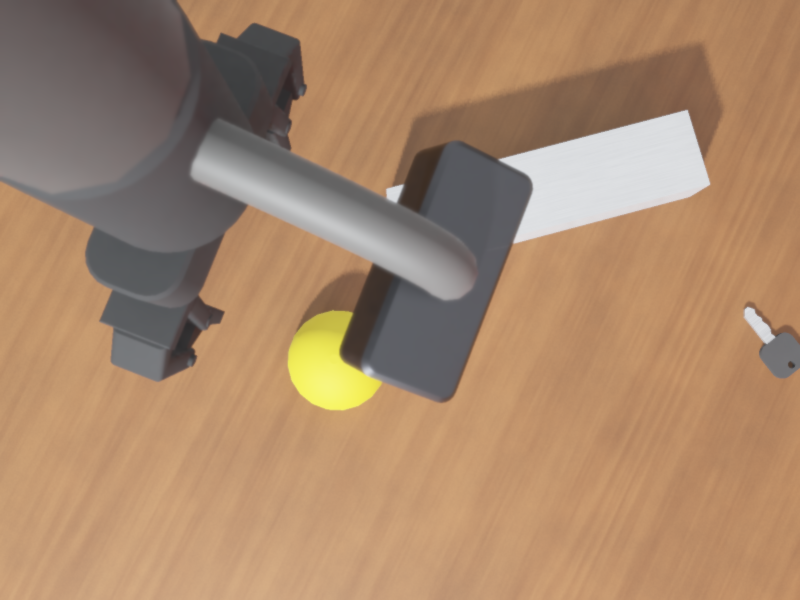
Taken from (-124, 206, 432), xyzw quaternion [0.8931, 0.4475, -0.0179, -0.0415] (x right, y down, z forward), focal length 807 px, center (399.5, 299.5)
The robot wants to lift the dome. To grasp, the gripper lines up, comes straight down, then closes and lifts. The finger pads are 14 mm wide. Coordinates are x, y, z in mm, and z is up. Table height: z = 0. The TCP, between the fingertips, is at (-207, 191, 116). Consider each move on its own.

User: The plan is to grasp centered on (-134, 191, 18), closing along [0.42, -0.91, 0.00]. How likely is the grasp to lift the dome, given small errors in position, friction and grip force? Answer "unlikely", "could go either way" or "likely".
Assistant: unlikely

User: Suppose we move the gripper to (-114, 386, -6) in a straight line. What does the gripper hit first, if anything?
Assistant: The steel bar
